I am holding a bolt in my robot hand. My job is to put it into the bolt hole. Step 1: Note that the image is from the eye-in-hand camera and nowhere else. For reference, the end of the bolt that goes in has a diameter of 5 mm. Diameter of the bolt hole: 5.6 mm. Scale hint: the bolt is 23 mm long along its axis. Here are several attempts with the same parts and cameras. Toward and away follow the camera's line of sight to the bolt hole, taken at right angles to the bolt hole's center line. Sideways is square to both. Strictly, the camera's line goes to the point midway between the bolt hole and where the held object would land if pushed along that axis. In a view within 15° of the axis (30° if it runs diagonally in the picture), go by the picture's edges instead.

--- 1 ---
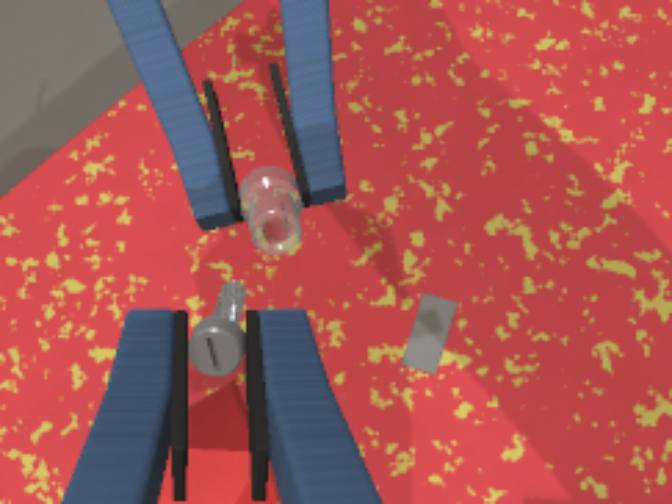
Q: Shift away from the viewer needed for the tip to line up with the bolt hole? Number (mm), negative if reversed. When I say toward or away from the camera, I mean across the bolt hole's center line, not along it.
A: -0.5
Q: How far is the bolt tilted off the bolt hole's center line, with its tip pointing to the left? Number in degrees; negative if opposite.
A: -10.4
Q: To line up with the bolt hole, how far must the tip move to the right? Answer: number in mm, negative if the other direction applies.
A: 9.9
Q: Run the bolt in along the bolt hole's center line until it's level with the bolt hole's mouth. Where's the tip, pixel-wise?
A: [230, 242]
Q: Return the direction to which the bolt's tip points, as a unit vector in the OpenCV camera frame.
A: [0.19, -0.48, 0.85]

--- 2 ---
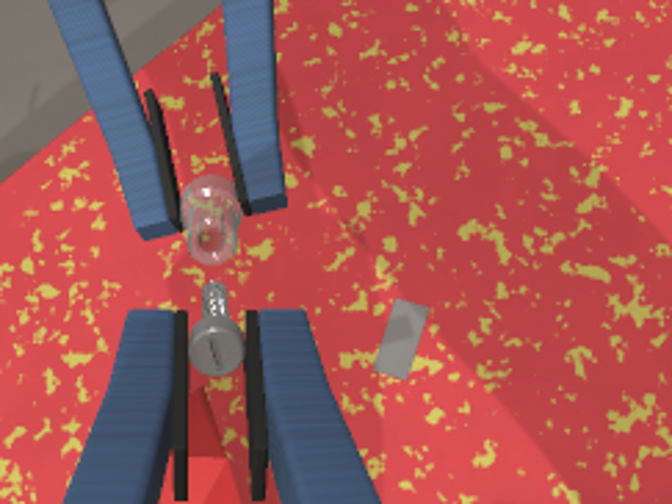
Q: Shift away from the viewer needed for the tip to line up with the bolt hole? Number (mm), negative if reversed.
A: 0.0
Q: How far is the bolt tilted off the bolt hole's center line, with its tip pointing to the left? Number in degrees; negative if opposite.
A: 0.0
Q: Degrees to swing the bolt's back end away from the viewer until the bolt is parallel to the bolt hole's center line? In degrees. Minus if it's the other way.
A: 0.0
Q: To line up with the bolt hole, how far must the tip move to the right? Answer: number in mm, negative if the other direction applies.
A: 0.0
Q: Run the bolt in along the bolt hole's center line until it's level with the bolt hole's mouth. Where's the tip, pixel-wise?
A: [212, 243]
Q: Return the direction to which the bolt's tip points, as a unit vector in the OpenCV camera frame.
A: [0.01, -0.48, 0.87]

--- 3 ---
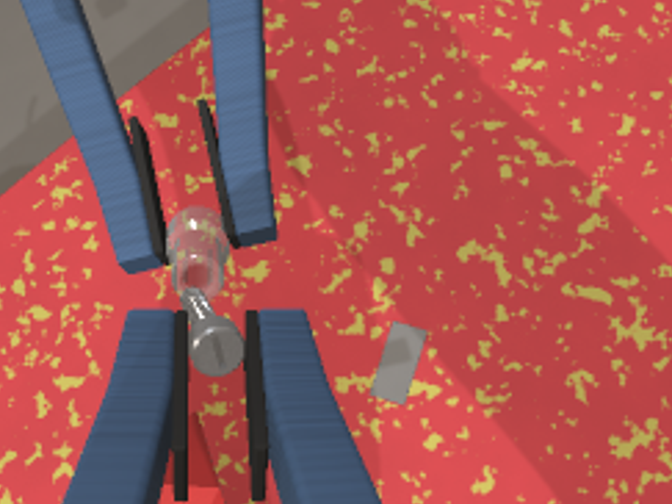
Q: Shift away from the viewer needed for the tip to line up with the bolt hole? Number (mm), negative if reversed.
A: 1.7
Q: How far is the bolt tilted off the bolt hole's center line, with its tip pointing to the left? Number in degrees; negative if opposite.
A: 11.6
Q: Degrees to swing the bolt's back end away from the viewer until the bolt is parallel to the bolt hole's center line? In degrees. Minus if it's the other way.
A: 2.7
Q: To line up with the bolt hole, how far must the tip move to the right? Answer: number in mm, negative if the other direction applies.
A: 1.1
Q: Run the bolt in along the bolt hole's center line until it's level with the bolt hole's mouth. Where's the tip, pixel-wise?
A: [192, 272]
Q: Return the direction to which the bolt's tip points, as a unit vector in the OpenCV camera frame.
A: [-0.19, -0.42, 0.89]

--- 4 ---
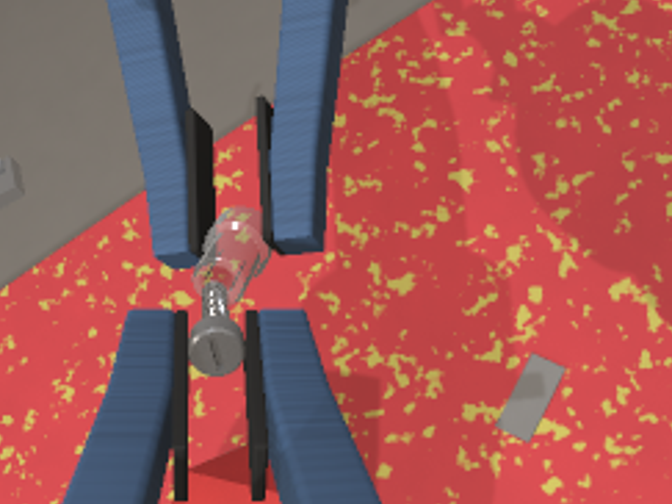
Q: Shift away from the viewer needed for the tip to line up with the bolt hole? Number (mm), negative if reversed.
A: 0.1
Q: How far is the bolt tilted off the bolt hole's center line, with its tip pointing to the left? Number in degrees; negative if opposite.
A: 13.8
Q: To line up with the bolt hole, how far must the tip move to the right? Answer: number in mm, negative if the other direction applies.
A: -0.1
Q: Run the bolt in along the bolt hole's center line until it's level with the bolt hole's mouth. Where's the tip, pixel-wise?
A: [219, 283]
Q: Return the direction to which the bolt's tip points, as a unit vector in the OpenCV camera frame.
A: [0.01, -0.48, 0.87]

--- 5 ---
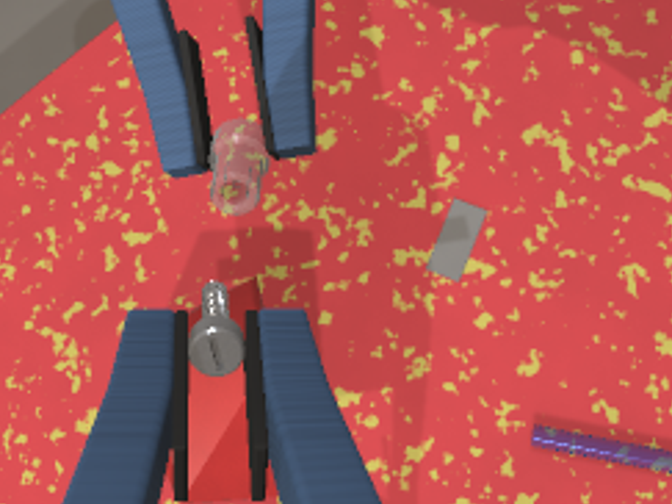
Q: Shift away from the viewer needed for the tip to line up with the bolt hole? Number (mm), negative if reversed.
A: -3.0
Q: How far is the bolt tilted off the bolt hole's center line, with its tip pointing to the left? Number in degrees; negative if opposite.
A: 4.8
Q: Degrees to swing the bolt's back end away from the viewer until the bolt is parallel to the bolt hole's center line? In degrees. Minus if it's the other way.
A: 10.4
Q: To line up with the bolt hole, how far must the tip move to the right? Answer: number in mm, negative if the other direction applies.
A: 1.4
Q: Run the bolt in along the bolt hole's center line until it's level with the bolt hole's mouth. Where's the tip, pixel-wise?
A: [226, 206]
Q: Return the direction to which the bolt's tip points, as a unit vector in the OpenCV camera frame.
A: [0.01, -0.48, 0.87]
